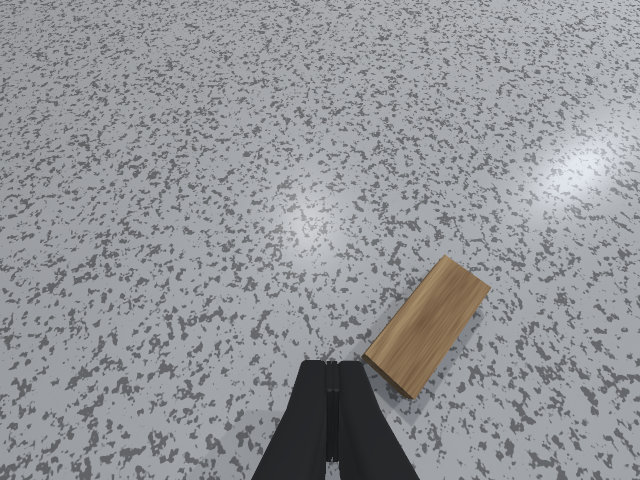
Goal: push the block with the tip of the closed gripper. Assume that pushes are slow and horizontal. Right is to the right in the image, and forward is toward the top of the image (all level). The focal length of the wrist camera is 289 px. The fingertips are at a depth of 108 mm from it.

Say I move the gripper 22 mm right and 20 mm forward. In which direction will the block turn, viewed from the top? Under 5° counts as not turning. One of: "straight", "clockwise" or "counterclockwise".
clockwise
